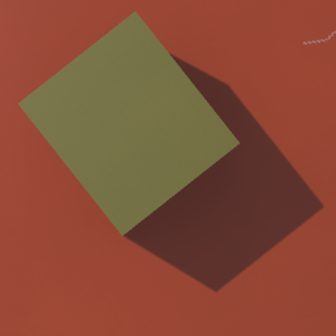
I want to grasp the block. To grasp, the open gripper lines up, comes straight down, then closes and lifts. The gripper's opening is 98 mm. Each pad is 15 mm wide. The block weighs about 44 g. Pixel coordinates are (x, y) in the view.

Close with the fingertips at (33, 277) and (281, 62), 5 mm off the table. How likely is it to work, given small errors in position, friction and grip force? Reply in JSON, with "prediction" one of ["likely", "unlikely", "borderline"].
{"prediction": "likely"}
